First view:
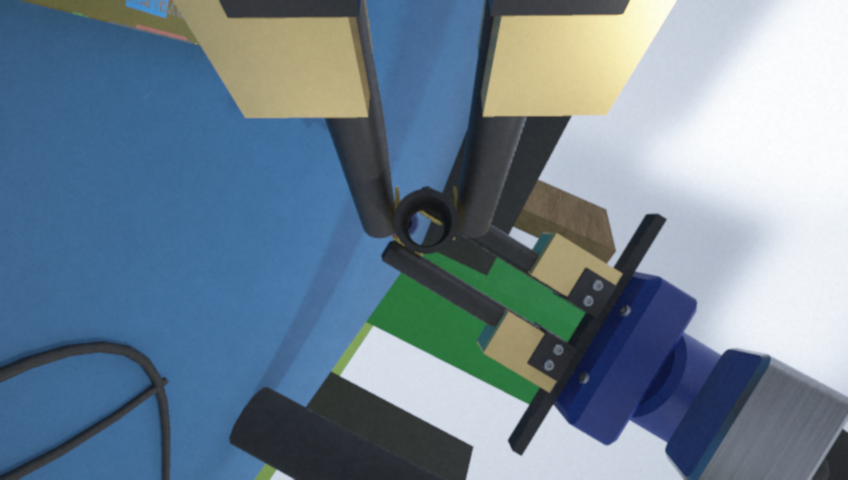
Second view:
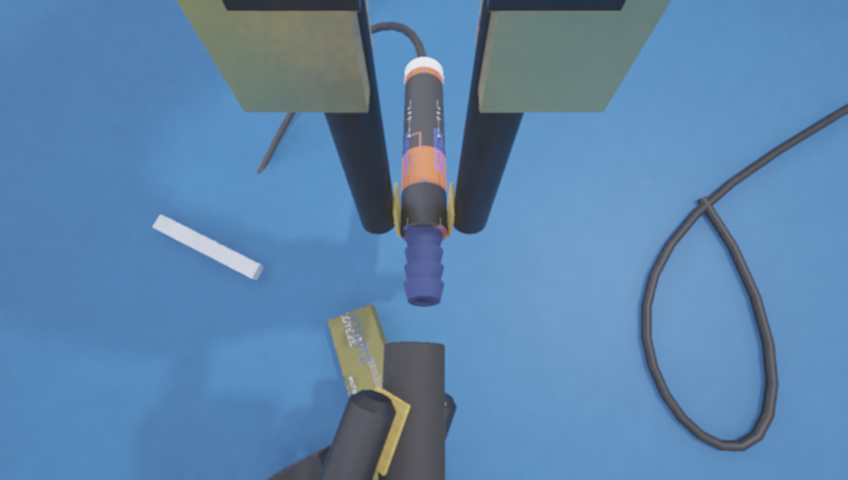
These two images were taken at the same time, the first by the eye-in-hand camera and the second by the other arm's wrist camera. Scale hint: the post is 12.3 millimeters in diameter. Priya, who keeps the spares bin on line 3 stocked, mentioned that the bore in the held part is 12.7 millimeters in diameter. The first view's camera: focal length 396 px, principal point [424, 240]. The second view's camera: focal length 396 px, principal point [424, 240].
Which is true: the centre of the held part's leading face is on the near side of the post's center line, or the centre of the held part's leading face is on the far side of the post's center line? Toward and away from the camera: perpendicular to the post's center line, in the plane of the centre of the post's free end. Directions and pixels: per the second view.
near side

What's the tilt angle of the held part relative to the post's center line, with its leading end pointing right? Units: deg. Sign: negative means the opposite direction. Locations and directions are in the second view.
0.6

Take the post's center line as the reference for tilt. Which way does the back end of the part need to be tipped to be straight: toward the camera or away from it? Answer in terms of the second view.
The back end needs to be tipped toward the camera.

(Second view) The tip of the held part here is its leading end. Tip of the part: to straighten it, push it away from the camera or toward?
Away
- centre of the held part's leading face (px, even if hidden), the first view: [426, 227]
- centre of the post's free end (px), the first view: [404, 223]
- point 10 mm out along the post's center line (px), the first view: [406, 224]
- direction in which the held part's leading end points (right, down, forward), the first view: [0.01, 0.01, 1.00]
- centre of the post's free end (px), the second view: [424, 301]
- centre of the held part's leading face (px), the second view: [414, 344]
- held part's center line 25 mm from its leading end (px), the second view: [412, 451]
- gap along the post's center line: 14.1 mm
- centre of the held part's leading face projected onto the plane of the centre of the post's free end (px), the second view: [415, 293]
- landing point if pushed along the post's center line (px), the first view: [421, 226]

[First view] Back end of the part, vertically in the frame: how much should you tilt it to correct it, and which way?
5.2°, down

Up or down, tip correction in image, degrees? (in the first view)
Up 5.2°

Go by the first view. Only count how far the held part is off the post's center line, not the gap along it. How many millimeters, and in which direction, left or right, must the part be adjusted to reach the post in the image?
6.7 mm, left

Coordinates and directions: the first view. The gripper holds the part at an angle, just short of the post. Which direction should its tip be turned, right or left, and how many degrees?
Left, 7.2 degrees
